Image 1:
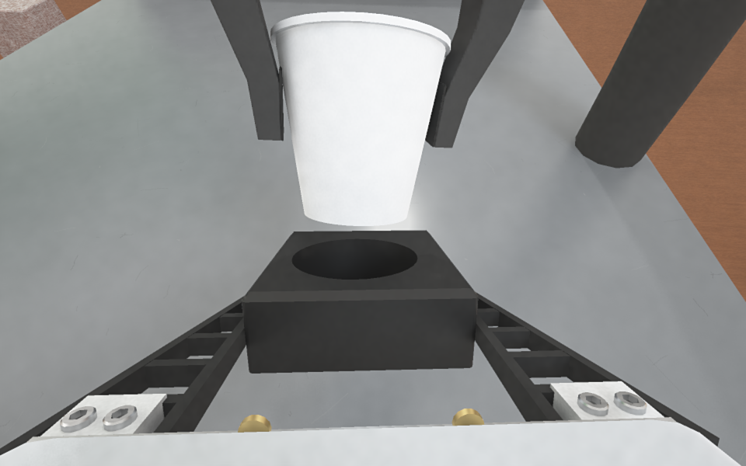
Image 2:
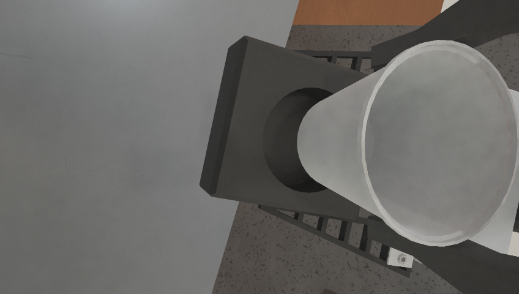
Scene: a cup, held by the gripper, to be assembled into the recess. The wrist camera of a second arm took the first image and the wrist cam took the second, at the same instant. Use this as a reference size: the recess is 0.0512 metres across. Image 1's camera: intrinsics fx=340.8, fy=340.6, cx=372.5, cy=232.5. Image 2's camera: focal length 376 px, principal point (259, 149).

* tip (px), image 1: (356, 213)
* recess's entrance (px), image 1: (355, 255)
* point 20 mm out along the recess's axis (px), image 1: (354, 208)
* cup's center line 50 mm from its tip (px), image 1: (360, 74)
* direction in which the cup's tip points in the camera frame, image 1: [-0.05, 0.96, 0.27]
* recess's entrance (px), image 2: (312, 140)
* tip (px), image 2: (337, 142)
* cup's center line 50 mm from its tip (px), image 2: (422, 143)
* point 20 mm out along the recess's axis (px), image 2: (333, 142)
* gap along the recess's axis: 18.4 mm
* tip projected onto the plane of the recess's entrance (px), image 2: (317, 140)
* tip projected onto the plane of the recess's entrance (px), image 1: (356, 258)

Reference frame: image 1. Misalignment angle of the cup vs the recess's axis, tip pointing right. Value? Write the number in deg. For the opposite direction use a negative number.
-3

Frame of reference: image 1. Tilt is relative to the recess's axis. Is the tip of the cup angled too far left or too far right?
Too far left

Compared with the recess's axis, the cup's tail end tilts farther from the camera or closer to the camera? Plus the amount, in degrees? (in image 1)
closer, 1°

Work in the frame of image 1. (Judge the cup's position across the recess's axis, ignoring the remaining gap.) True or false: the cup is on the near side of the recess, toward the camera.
True

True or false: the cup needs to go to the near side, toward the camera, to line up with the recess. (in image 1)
False

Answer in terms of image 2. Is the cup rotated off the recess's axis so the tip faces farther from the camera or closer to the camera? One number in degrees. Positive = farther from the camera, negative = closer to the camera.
-1
